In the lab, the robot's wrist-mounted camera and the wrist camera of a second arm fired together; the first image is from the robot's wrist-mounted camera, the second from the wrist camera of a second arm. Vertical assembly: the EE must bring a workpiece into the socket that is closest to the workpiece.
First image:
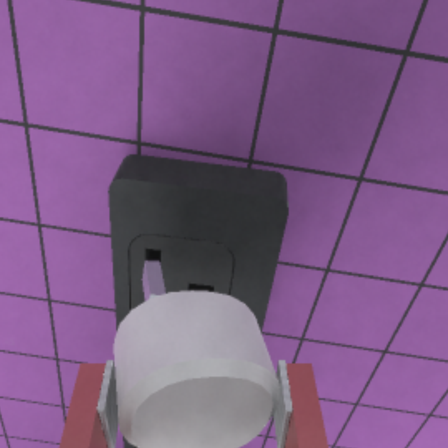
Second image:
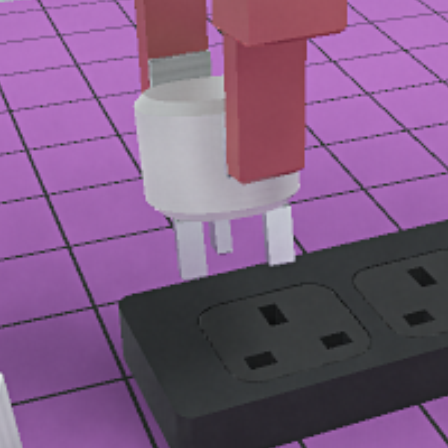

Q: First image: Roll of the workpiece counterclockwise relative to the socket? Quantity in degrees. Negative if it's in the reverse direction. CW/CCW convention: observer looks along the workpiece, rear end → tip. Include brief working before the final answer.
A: Across its tip, its midline runs from [138, 299] to [215, 303]
Matched to the socket, that would run from [138, 303] to [215, 299]
So it's rolled about 7° clockwise
Answer: -7

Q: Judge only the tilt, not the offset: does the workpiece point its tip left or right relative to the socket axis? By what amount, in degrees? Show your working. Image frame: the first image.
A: Tip at [177, 301]
30 mm back along its center line: [194, 379]
If it were straight, that would be at [161, 377]
The difference has a component of 32.2 px right
At about 3.99 px/mm, that's 32.2 / 3.99 = 8.1 mm
Its rear end leans asin(8.1 / 30) = 16° that way, so its tip points left
Answer: Left, 16°

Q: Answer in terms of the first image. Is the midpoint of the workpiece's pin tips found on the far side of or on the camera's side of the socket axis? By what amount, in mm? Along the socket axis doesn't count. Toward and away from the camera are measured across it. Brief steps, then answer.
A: The first image: tip at [177, 301], socket at [179, 288]
The second image: tip at [228, 258], socket at [284, 329]
Let g be the gap along the axis, d the offset away from the first image's camera, and s the offset to the right in the first image
s ≈ 0.3 mm
In the first image it looks 4.0 mm out along the axis: 0.62 g + 0.79 d = 4.0
In the second image it looks -14.5 mm across the axis (right is positive): 0.95 d - 0.31 s = -14.5
Solving: g = 25.8 mm, d = -15.2 mm
Answer: Camera's side, 15.2 mm
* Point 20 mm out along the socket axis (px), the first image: [171, 325]
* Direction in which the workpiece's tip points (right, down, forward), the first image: [-0.18, -0.71, 0.68]
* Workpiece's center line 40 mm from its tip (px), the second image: [212, 99]
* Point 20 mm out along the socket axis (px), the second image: [285, 268]
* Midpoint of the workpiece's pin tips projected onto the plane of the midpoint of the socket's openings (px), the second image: [230, 338]
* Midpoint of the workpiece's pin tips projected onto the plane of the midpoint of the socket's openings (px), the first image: [188, 253]
